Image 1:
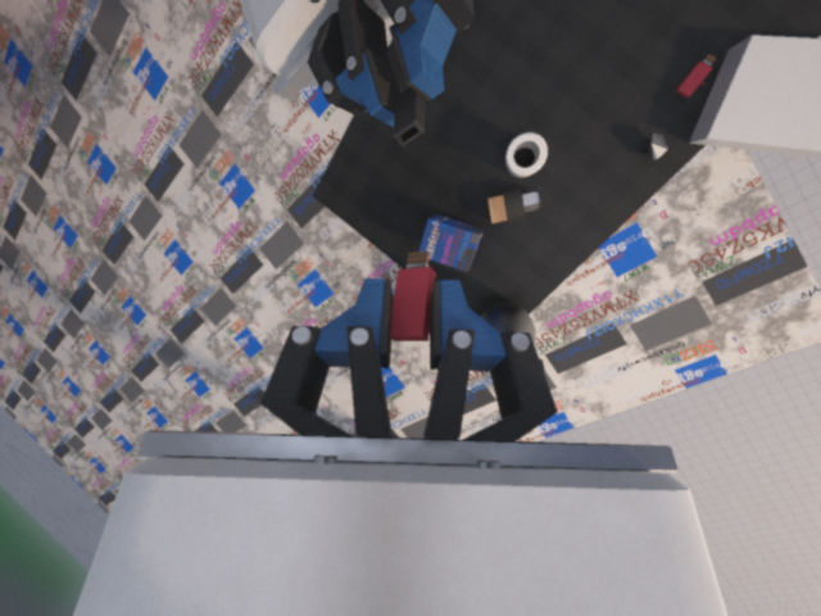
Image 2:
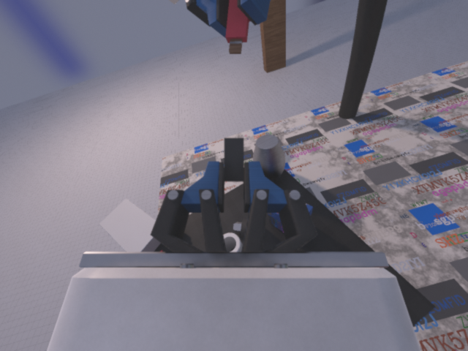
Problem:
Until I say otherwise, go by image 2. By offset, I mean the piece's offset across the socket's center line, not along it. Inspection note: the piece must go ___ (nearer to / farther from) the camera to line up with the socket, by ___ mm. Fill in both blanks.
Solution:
Nearer to, 8.8 mm
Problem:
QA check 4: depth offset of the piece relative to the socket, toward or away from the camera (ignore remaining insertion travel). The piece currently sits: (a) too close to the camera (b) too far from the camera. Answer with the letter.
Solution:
b
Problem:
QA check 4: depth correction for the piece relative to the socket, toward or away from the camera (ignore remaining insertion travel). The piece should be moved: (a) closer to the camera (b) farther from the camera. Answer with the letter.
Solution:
a
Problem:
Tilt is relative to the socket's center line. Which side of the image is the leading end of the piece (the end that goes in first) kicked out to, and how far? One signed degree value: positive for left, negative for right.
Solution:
6°
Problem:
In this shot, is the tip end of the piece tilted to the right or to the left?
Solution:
It's tilted to the left.
